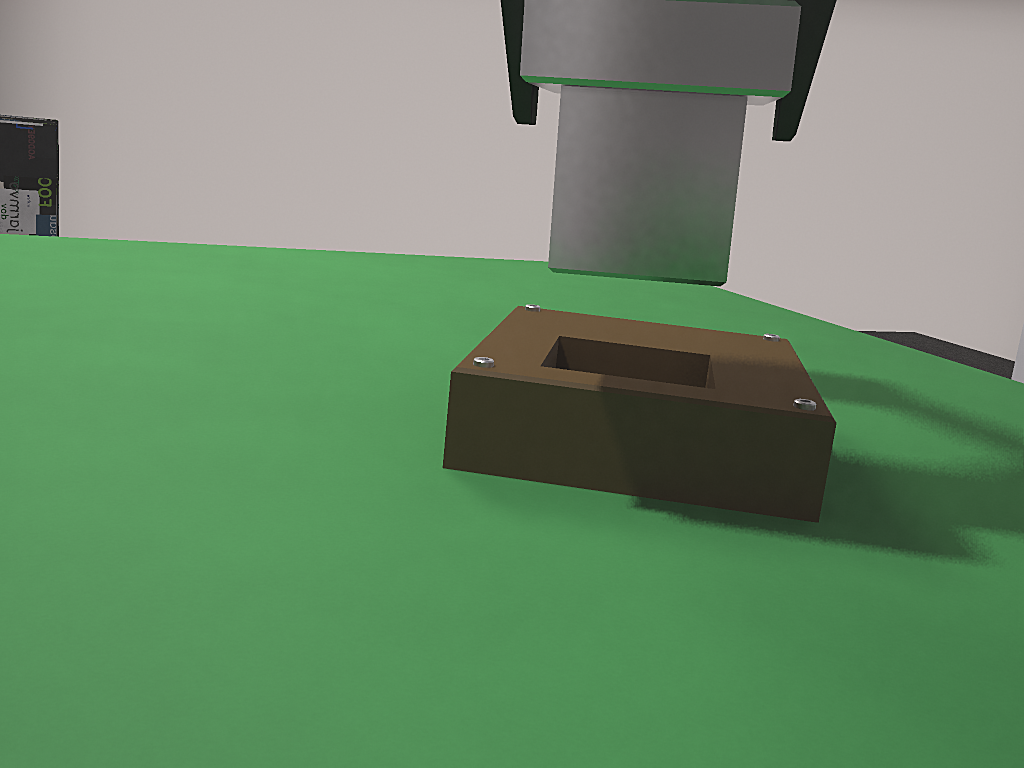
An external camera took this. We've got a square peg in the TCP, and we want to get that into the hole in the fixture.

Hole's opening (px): (630, 360)
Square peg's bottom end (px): (639, 269)
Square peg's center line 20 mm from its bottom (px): (648, 163)
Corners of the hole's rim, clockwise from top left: (559, 335), (710, 355), (715, 389), (540, 366)
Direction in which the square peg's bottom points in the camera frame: [-0.06, 0.97, 0.24]
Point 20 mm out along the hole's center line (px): (642, 270)
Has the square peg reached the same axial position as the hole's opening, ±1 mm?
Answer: No
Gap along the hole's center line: 23.2 mm
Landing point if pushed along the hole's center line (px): (624, 385)
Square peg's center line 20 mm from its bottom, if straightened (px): (652, 163)
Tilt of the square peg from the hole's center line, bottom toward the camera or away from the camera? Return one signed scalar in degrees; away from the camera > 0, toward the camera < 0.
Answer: +0.4
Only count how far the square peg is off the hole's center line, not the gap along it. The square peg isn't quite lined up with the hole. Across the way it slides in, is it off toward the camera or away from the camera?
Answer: toward
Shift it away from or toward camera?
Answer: Away
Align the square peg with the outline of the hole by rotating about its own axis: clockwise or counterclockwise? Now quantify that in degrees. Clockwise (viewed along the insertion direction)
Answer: 0.0 deg
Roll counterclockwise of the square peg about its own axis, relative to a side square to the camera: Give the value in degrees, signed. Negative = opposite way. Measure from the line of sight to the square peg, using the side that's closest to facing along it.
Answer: -1.4
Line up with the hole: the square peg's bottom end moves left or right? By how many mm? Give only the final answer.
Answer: 0.7 mm right
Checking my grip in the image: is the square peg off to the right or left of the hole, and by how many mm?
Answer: Left, 0.7 mm
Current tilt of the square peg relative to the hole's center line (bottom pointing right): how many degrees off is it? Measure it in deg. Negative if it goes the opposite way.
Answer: +2.0
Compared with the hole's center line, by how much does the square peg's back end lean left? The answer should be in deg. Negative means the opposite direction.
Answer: +2.0
